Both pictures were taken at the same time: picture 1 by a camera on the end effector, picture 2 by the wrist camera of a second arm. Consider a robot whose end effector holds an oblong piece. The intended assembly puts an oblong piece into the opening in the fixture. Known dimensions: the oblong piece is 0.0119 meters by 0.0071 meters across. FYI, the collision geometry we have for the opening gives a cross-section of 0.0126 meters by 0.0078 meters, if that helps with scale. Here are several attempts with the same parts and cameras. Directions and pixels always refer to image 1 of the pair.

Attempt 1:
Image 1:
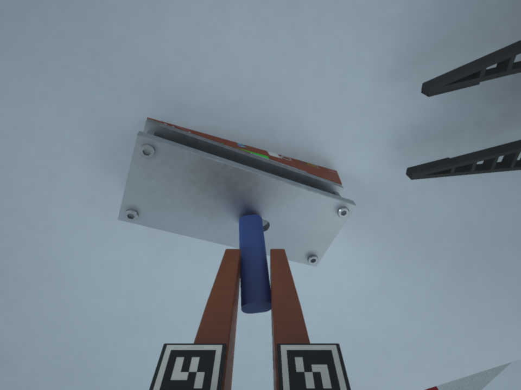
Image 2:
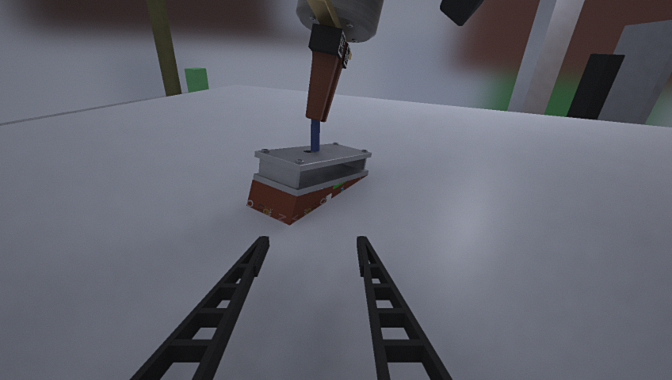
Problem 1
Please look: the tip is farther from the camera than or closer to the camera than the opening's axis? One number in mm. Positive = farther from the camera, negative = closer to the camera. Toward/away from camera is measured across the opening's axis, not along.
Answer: -4.2
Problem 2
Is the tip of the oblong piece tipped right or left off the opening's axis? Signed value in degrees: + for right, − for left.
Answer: 3.3
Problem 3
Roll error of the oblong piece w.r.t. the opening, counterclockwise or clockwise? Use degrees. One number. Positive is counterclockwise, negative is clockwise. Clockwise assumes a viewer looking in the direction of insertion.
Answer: 27.6
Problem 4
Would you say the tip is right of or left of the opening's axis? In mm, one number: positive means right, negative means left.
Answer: -3.5
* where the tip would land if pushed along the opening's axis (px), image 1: (250, 219)

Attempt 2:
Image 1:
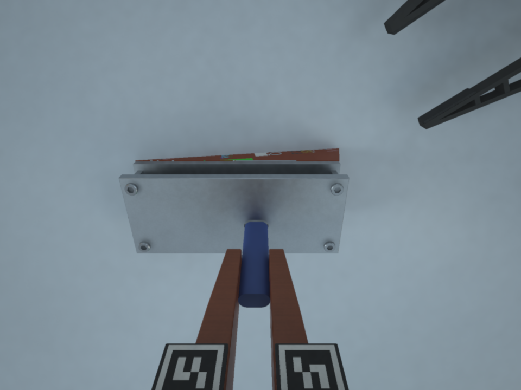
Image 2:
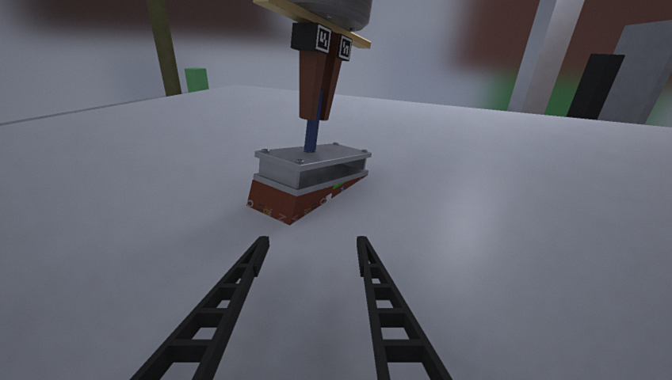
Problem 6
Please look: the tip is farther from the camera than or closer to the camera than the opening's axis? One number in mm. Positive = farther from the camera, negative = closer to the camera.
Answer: 0.0
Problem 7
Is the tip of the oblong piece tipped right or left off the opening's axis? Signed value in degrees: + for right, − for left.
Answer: 0.0
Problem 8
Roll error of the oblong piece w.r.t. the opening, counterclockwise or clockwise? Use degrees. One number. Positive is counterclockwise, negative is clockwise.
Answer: 0.0
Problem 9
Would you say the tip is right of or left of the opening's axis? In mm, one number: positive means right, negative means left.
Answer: 0.0
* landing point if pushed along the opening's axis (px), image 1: (256, 226)

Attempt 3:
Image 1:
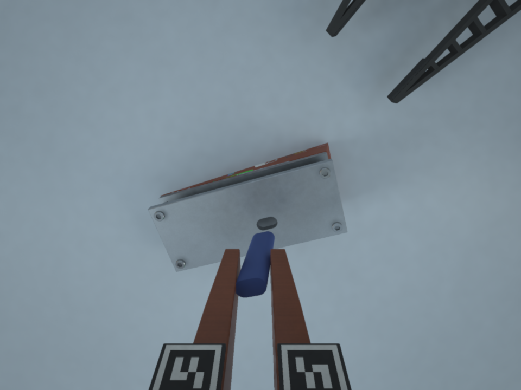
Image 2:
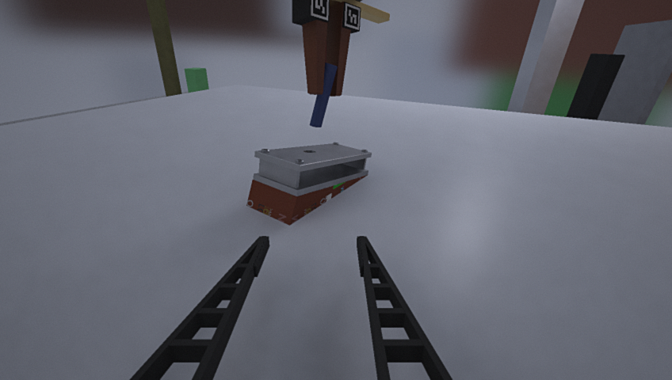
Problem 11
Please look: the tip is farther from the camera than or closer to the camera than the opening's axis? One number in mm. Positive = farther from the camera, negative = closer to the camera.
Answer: -1.8
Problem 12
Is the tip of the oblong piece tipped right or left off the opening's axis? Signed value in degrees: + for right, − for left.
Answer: 4.2
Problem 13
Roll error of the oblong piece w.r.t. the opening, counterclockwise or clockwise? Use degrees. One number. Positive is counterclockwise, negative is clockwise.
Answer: -1.1
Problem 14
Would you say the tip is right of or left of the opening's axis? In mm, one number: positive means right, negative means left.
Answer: -1.5
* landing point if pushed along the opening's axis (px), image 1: (264, 220)
